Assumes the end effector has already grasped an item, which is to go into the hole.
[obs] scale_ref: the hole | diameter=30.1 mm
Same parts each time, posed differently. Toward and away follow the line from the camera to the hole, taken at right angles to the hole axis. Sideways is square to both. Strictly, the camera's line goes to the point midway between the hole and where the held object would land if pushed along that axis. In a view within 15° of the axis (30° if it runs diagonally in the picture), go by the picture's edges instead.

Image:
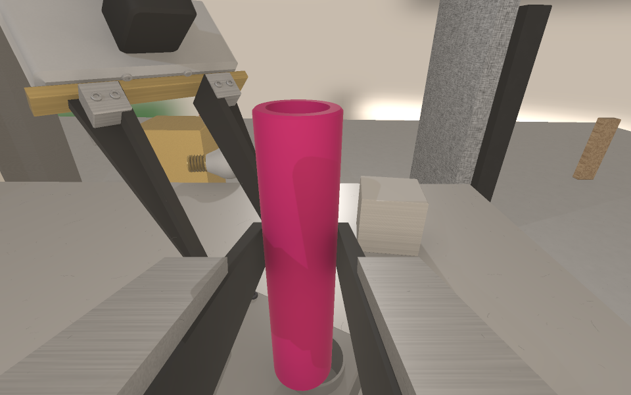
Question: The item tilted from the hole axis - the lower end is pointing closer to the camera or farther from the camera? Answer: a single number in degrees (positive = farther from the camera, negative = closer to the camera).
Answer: 0

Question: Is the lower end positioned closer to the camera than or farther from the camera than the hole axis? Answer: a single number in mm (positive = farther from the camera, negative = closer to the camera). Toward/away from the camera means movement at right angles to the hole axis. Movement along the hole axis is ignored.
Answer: -3
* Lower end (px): [302, 361]
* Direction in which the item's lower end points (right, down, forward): [-0.01, 0.89, 0.46]

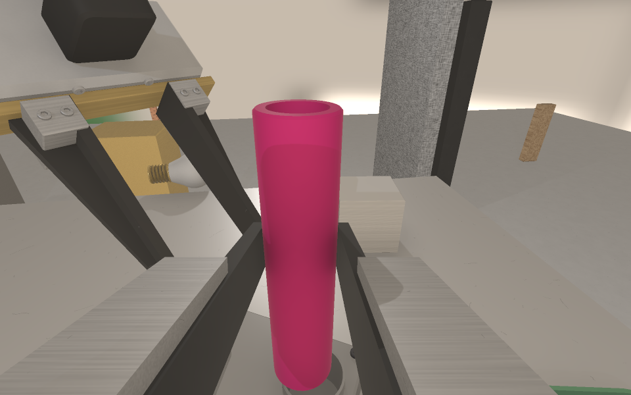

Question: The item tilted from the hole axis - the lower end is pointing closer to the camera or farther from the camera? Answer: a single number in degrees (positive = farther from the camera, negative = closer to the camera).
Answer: -1

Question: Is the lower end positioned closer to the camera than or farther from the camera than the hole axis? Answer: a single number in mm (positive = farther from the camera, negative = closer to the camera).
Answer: +4
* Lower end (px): [302, 361]
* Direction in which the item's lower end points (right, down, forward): [-0.01, 0.89, 0.46]

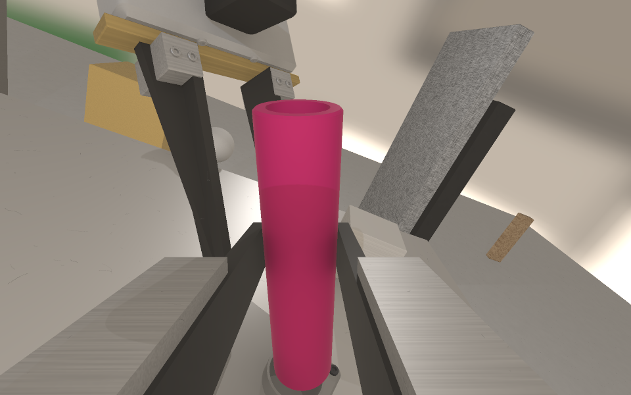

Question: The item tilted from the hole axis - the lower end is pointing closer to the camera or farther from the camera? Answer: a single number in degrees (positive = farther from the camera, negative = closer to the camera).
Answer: +12

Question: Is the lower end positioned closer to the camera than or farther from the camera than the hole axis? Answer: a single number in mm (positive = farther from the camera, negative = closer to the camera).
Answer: 0
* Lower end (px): [302, 361]
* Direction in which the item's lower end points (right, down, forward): [-0.01, 0.89, 0.46]

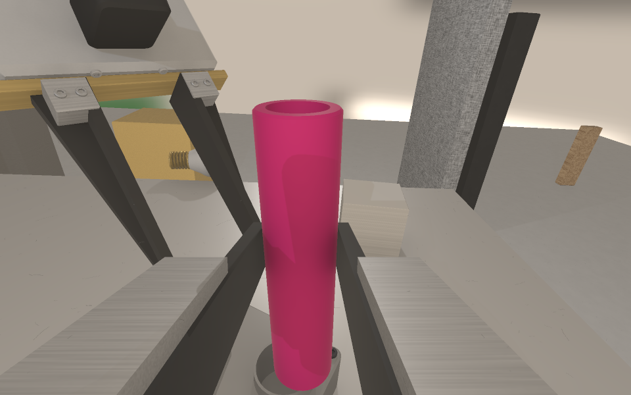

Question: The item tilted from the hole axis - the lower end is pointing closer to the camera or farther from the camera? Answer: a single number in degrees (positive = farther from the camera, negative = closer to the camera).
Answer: -1

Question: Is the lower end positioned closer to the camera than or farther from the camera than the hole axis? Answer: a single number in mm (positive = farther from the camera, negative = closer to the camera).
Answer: 0
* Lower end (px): [302, 361]
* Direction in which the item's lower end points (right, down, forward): [-0.01, 0.89, 0.46]

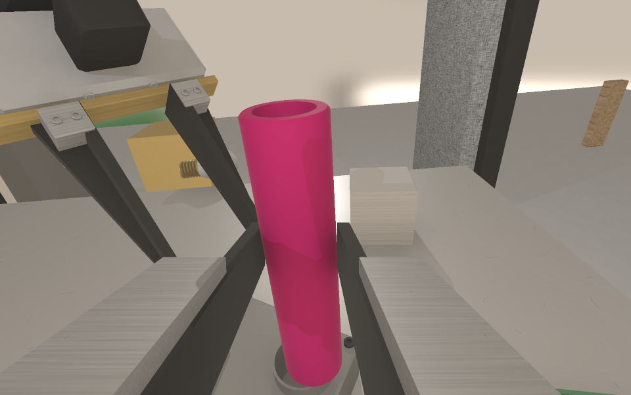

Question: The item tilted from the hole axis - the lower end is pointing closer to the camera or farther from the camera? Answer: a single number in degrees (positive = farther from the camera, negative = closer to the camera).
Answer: 0

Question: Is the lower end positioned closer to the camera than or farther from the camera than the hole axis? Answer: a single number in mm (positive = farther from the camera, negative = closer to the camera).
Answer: -1
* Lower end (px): [313, 357]
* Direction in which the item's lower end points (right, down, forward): [0.07, 0.87, 0.48]

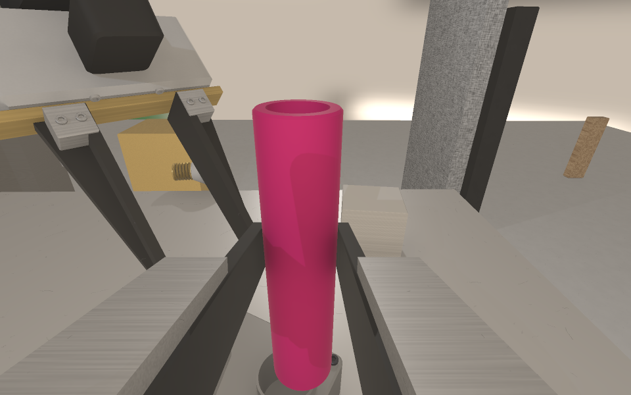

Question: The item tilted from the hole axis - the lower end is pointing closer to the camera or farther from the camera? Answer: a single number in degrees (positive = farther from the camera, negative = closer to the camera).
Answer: 0
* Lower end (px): [302, 361]
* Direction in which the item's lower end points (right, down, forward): [-0.01, 0.89, 0.46]

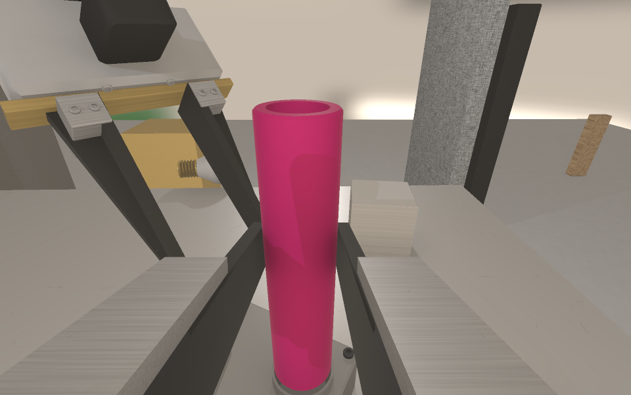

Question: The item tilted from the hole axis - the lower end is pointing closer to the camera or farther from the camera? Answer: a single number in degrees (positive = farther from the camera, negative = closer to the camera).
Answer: 0

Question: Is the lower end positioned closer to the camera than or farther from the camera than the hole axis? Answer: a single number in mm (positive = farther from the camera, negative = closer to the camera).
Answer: 0
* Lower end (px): [302, 361]
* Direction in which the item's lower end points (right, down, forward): [-0.01, 0.89, 0.46]

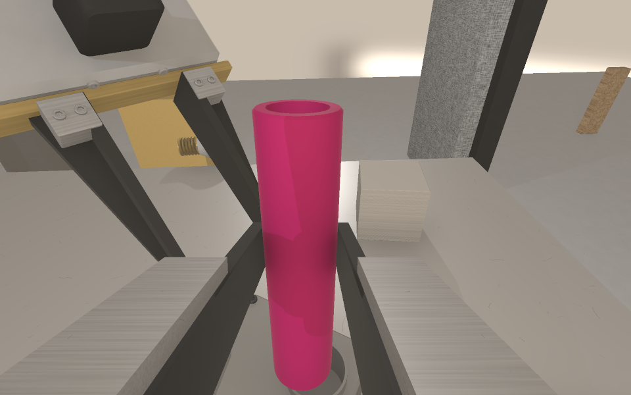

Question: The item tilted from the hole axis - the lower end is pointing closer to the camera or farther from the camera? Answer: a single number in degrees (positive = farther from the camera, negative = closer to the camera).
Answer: -7

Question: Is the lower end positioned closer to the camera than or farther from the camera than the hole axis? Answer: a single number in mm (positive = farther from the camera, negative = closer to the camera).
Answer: +1
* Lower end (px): [302, 361]
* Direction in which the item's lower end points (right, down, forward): [-0.01, 0.89, 0.46]
